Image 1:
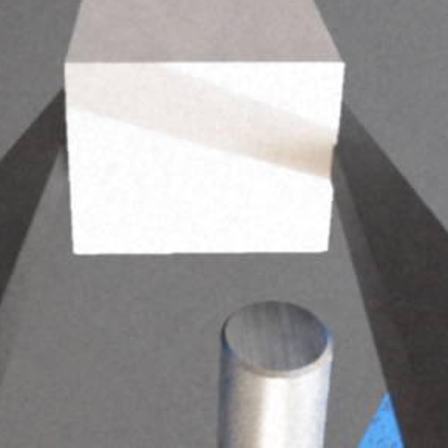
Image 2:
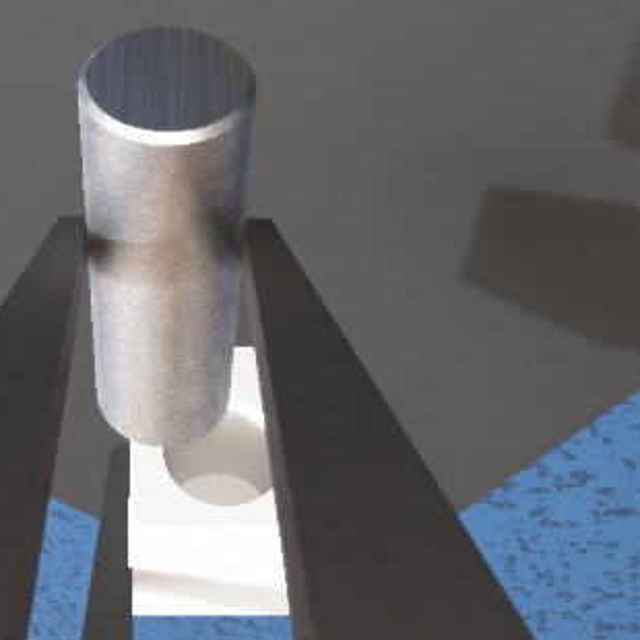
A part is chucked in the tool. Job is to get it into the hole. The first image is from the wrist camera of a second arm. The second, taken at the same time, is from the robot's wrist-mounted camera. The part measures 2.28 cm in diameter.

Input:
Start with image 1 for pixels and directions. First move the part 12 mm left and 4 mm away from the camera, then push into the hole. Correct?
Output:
Yes. It's already straight, so go ahead.
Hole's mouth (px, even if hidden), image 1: (220, 202)
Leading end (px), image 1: (276, 334)
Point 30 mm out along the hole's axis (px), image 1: (216, 324)
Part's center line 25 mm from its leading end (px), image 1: (270, 425)
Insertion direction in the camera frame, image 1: [0.02, -0.92, -0.40]
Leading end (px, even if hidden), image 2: (163, 392)
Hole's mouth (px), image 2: (224, 450)
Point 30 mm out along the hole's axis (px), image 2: (232, 358)
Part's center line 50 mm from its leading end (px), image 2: (166, 189)
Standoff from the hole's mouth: 28 mm
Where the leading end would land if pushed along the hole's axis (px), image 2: (162, 475)
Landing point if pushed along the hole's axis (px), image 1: (284, 218)
